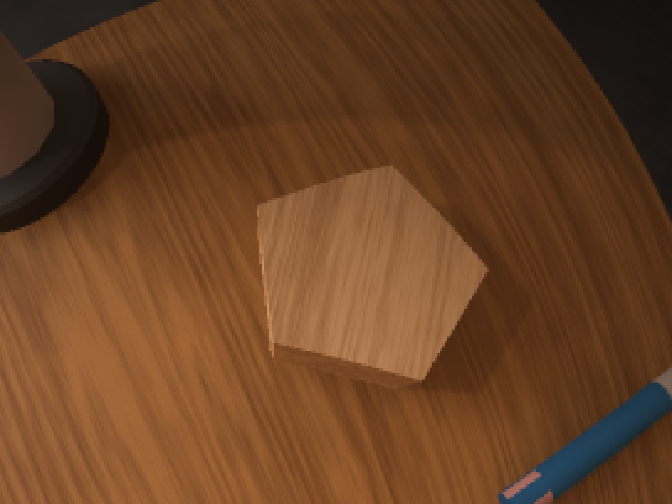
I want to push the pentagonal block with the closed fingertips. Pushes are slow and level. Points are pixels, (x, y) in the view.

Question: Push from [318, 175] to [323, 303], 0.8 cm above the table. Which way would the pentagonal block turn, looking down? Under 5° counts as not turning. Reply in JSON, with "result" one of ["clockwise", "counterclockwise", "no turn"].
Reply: {"result": "counterclockwise"}
